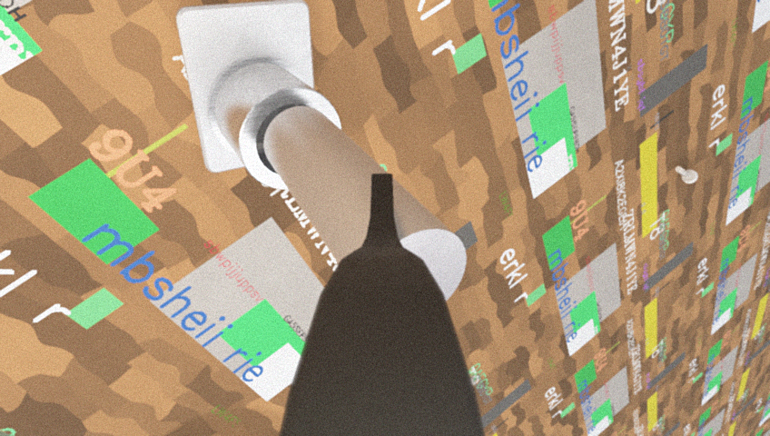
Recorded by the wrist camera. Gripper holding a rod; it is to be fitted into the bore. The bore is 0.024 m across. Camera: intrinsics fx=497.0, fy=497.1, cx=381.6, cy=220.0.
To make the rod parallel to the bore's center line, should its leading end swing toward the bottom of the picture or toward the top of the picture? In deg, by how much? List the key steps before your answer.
Leading end at (299, 141)
30 mm back along its center line: (336, 184)
If it were straight, that would be at (341, 181)
The difference has a component of 1.3 px toward the bottom of the picture
At about 3.47 px/mm, that's 1.3 / 3.47 = 0.4 mm
Its back end leans asin(0.4 / 30) = 1° that way, so its leading end points toward the top of the picture
So: Down, 1°
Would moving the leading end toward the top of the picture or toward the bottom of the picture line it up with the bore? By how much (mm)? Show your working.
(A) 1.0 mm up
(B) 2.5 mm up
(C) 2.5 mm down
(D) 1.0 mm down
Leading end at (299, 141), bore at (293, 141)
Gap along the axis ≈ 7.0 mm
Pushed straight in, it lands at (291, 133)
Its miss has a component of 7.6 px toward the top of the picture
Scale that way ≈ 3.0 px/mm
Offset = 7.6 / 3.0 = 2.5 mm
So: C
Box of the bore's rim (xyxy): [255, 103, 328, 176]
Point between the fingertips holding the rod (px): (382, 235)
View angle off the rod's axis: 28°
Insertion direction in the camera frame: [-0.48, -0.46, 0.74]
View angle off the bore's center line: 28°
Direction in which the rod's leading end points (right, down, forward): [-0.44, -0.48, 0.76]
